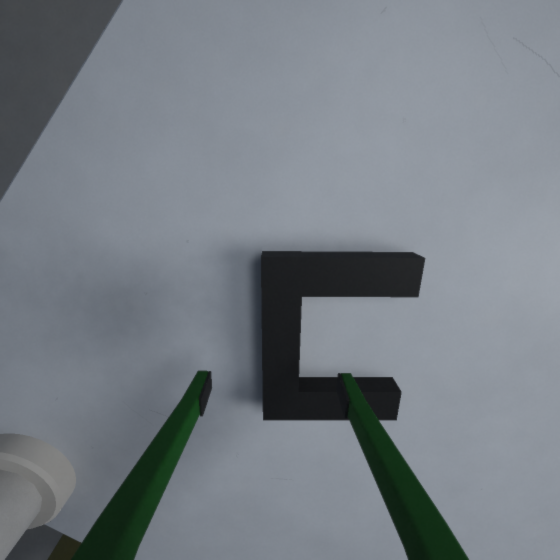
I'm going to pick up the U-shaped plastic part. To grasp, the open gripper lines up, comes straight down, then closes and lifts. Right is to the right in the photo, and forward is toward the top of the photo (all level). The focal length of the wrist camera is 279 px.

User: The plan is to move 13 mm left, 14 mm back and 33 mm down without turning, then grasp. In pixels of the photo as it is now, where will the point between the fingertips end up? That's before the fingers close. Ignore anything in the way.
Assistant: [255, 365]

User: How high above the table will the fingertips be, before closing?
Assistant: 28 mm

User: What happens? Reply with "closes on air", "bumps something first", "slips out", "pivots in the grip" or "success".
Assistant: closes on air
